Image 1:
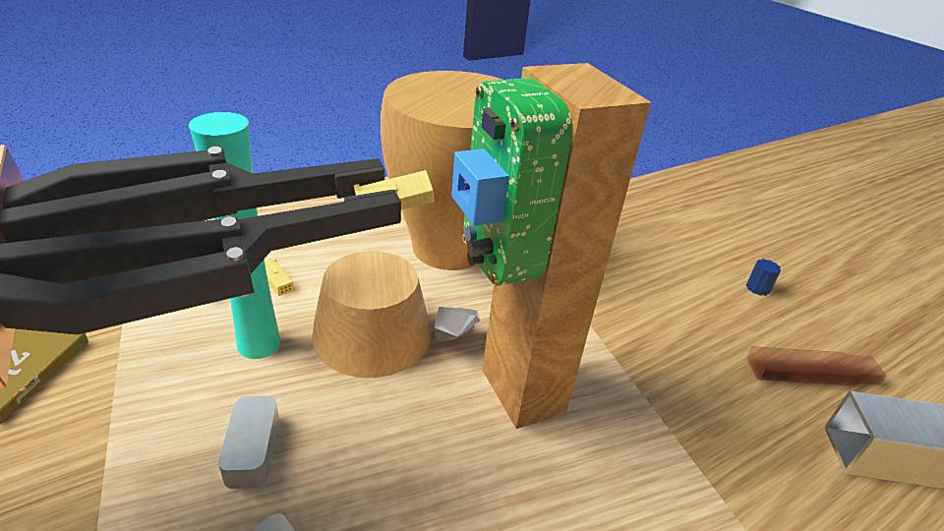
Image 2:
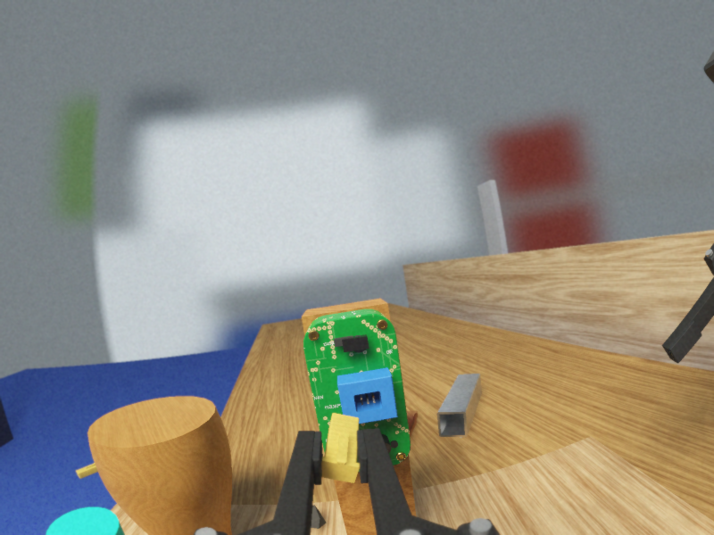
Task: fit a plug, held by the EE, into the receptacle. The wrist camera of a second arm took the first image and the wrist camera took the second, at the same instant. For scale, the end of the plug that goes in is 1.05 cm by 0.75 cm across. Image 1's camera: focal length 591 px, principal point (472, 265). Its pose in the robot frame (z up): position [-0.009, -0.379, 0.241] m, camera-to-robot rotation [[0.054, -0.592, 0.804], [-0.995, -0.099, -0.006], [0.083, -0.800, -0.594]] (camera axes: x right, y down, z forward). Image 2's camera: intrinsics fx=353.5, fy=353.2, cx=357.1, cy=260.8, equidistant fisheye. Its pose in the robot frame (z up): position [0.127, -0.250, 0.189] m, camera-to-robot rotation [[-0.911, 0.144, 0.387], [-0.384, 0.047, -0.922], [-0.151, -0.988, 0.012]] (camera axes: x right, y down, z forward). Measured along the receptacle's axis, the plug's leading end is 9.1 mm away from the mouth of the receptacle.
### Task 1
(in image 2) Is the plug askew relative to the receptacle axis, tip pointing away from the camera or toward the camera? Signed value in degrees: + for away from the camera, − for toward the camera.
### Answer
-12
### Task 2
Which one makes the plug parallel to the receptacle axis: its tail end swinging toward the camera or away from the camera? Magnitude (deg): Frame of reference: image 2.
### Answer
Toward, 12°
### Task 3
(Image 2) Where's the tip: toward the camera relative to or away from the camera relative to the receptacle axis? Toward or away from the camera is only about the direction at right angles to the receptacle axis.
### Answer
Away
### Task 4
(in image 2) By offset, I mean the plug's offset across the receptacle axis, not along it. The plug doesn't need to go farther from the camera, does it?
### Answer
No, it doesn't.
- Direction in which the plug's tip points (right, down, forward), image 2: [0.03, -0.20, 0.98]
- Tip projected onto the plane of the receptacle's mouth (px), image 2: (343, 413)
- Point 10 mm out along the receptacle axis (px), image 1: (438, 192)
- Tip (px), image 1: (430, 186)
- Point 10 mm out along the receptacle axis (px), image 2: (370, 411)
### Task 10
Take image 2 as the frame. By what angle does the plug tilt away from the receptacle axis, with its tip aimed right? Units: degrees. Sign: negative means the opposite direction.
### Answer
7
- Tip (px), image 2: (344, 422)
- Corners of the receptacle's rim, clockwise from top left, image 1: (458, 172), (470, 186), (468, 205), (457, 190)
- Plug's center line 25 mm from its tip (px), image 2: (339, 466)
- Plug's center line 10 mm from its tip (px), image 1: (405, 192)
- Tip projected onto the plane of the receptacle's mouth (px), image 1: (452, 183)
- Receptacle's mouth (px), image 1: (463, 188)
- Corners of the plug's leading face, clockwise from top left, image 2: (332, 412), (359, 417), (355, 431), (329, 426)
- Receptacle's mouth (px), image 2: (368, 401)
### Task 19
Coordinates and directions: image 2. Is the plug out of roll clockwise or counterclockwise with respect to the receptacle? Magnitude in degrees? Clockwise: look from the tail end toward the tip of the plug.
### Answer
Clockwise, 21°
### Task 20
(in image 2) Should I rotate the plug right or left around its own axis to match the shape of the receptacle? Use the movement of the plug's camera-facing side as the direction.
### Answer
Left
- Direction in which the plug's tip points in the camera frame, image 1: [0.96, -0.26, 0.14]
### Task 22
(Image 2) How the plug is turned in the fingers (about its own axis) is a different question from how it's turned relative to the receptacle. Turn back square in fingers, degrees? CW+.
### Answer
-12°
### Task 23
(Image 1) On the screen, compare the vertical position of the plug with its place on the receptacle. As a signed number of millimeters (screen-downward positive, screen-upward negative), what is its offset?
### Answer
-2.7 mm
